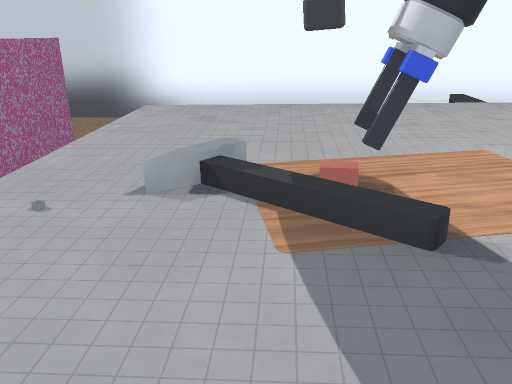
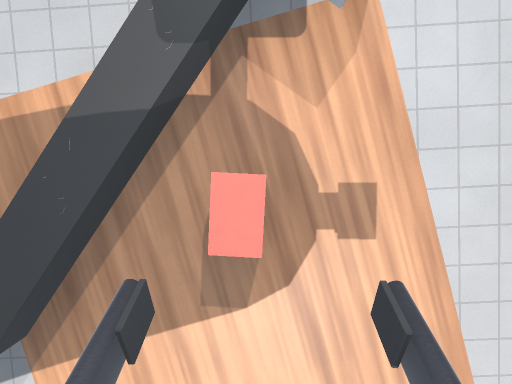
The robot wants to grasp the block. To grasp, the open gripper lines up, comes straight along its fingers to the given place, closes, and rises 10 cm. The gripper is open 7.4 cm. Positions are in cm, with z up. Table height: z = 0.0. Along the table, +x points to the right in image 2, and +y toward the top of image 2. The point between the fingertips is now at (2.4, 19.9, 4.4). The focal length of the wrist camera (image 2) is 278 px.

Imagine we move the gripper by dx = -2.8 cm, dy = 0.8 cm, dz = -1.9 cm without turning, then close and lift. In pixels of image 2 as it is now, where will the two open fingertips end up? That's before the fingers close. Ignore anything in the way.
(101, 253) and (285, 254)

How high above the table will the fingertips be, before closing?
2.5 cm

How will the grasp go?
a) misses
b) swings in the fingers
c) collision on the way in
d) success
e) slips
a
